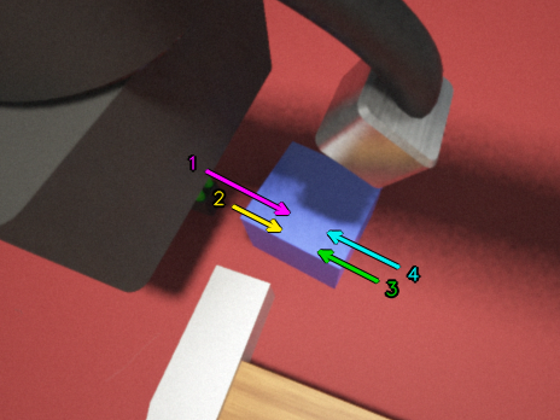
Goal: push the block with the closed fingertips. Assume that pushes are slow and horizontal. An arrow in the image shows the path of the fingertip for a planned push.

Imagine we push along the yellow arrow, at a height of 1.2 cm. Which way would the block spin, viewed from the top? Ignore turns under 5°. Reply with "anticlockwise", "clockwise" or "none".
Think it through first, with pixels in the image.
The push goes from (233, 206) to (279, 229).
In the image, it goes mostly right.
The center of mass is at (313, 216). Projected to the push's height, it's at (313, 221).
The push's line passes below the center of mass.
Pushing right, below the center of mass, turns it counterclockwise.
Answer: anticlockwise
